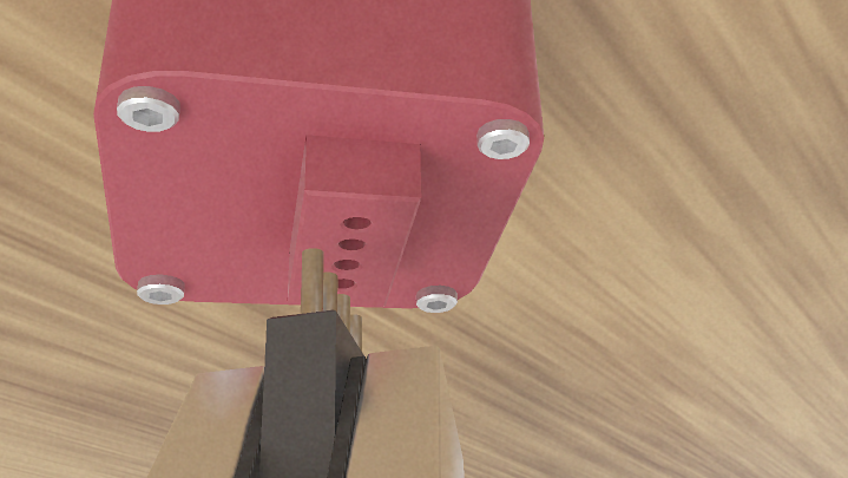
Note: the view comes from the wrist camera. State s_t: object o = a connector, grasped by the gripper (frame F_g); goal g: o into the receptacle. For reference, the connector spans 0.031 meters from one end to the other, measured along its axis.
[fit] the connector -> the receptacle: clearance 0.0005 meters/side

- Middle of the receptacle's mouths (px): x=349, y=256
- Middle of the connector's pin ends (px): x=334, y=287
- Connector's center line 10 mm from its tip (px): x=332, y=382
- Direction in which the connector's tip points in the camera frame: [-0.11, -0.86, 0.50]
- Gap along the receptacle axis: 11.6 mm
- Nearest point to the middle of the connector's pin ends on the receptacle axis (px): x=348, y=348
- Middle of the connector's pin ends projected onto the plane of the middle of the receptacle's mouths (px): x=336, y=188
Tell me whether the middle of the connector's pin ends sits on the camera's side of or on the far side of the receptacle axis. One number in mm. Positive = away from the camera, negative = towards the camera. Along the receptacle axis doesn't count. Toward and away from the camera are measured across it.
-15.3
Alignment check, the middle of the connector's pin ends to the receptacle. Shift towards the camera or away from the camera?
Away
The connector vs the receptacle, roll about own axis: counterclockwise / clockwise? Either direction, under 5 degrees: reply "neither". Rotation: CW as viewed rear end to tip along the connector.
Counterclockwise
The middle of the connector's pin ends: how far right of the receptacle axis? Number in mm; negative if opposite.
-1.6
